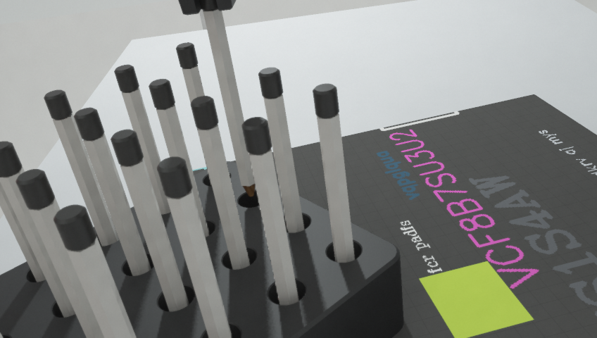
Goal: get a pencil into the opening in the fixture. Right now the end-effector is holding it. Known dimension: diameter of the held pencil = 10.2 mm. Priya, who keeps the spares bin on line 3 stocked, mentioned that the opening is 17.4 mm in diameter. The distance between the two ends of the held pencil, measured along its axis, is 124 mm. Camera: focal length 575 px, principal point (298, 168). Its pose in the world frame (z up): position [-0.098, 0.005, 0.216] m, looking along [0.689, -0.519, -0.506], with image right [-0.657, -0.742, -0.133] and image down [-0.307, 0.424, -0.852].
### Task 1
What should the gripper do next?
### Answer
It's lined up and straight, so slide it straight in.
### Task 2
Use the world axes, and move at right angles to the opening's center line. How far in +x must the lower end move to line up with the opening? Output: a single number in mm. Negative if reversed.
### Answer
0.8
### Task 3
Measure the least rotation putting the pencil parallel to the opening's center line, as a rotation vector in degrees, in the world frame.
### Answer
[0, 0, 0]
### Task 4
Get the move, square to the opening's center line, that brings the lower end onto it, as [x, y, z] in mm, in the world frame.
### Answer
[0.8, -0.9, 0.0]
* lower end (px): (252, 199)
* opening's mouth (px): (252, 198)
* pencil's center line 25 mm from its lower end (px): (244, 162)
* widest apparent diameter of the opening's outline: 30 px
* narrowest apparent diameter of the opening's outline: 16 px
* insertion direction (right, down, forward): [0.13, 0.85, 0.51]
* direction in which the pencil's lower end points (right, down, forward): [0.13, 0.85, 0.51]
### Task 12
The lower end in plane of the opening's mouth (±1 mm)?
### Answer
yes
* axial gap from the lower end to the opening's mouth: 0.2 mm
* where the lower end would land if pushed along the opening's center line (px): (252, 199)
